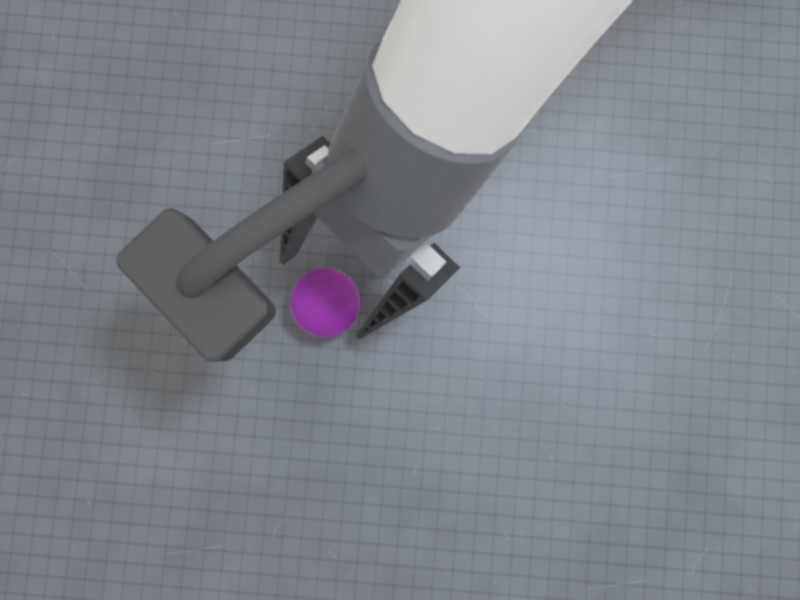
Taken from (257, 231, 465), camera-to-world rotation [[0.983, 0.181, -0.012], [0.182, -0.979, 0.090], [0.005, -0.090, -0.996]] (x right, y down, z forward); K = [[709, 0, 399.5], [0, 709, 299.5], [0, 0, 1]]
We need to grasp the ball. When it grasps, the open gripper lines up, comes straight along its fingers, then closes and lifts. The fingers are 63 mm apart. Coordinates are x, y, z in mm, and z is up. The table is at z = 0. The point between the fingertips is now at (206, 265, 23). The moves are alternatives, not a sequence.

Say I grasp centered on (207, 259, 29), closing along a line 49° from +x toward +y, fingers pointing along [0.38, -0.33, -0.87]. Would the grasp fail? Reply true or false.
false

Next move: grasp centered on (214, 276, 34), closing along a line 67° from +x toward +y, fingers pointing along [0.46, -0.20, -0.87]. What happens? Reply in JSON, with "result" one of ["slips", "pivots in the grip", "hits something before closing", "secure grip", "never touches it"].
{"result": "hits something before closing"}

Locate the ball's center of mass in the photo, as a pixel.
(325, 302)

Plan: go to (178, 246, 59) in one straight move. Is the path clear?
Yes

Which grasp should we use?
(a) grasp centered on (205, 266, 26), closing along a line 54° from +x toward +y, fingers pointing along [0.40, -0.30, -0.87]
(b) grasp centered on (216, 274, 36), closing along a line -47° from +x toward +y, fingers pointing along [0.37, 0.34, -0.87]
(a)

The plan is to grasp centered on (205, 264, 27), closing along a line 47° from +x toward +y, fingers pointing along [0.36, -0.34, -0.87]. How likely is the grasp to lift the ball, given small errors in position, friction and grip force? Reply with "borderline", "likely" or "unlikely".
likely

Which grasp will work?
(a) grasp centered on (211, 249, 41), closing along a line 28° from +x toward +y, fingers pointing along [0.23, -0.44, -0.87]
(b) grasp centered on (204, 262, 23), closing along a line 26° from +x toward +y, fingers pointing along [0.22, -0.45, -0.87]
(b)

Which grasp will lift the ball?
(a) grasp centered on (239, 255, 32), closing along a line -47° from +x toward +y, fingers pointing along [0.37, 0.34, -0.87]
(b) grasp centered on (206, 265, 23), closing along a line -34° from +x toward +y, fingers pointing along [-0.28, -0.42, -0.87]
(b)
